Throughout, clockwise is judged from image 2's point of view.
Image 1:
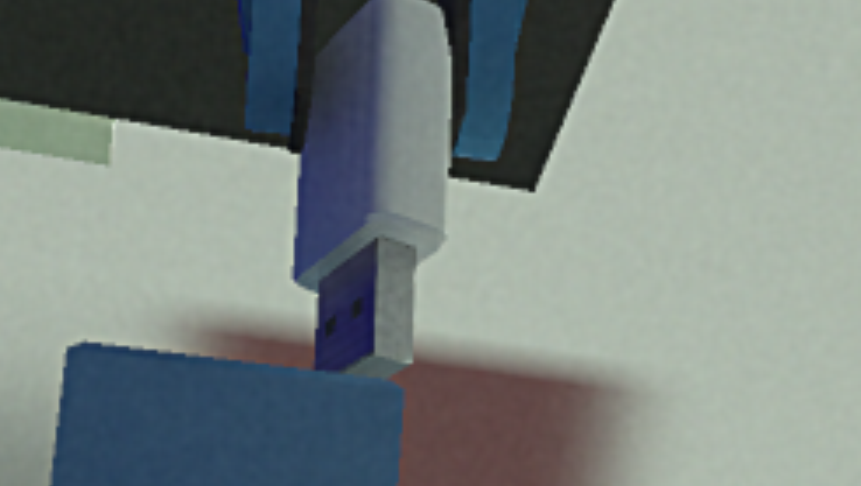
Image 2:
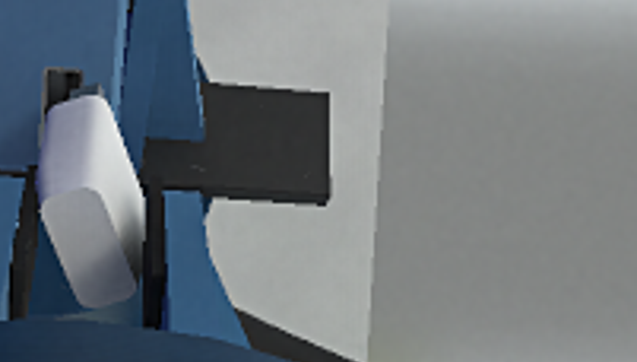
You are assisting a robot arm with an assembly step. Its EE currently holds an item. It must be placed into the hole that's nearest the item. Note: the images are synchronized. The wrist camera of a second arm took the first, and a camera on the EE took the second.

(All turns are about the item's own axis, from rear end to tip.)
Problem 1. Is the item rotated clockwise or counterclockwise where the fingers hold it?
Counterclockwise
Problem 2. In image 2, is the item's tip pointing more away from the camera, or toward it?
Away
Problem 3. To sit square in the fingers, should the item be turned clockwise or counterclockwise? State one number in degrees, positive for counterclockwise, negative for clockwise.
-23
